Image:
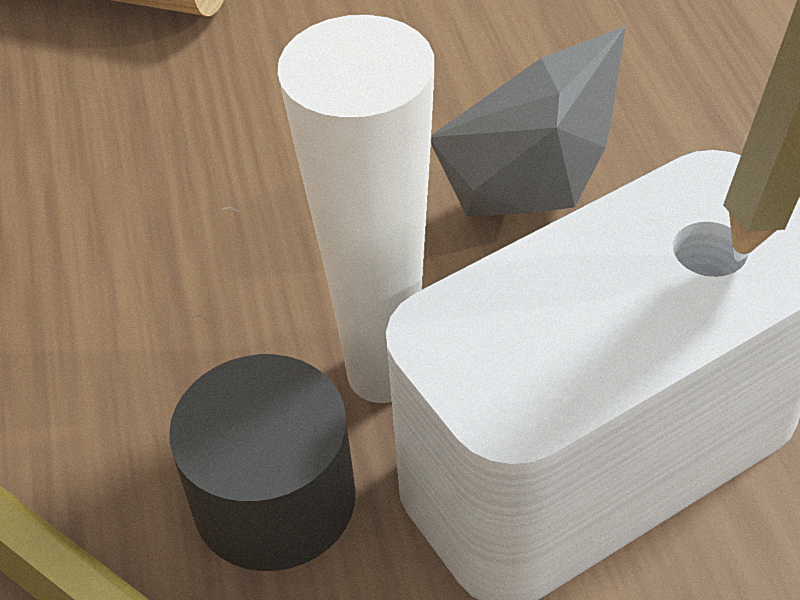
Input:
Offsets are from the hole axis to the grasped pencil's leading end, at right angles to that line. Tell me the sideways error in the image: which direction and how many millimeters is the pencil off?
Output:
Right, 4 mm

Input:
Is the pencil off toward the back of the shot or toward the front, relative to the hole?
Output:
Toward the front

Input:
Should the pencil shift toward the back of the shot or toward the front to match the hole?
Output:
Toward the back

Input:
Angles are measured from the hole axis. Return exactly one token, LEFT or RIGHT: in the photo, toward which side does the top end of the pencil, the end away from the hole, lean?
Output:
RIGHT

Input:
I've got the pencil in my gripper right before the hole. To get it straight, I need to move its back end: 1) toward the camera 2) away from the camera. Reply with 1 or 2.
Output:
2
